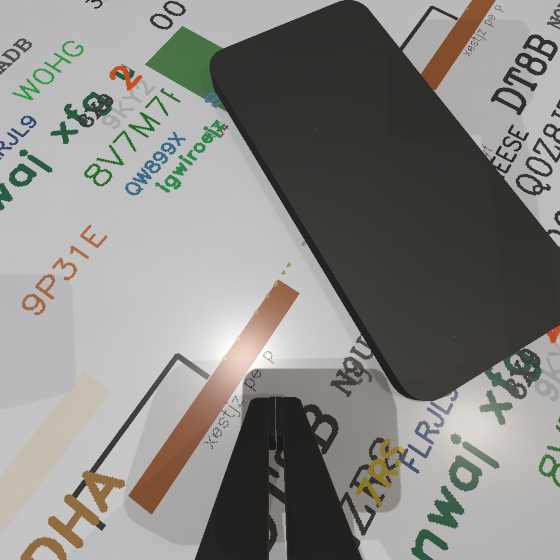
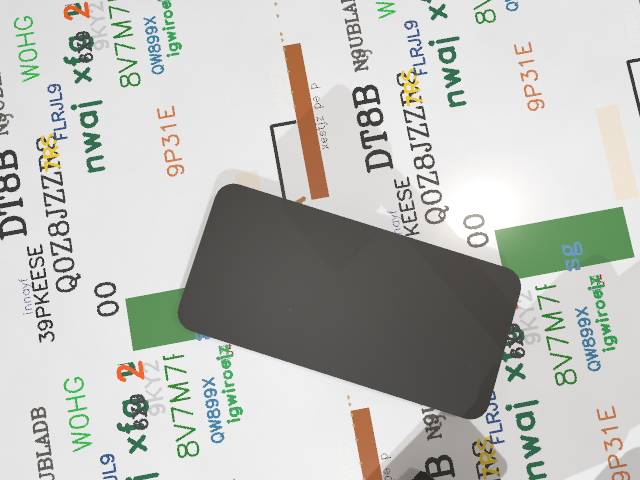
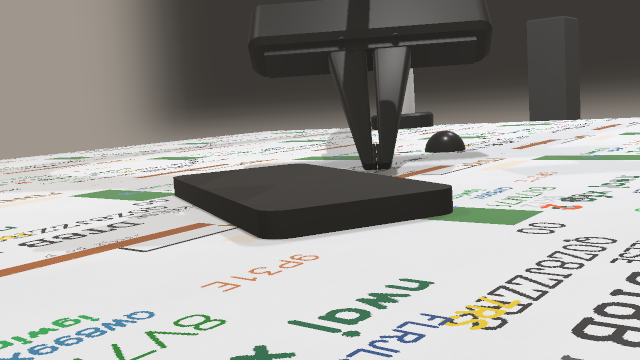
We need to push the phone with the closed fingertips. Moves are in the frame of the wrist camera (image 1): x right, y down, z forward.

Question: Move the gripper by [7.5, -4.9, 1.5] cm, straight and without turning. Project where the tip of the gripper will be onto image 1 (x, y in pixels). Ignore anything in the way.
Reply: [486, 252]

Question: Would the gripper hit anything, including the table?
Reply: Yes.

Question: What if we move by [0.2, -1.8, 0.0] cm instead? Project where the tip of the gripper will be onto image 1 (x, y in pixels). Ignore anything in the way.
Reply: [282, 345]
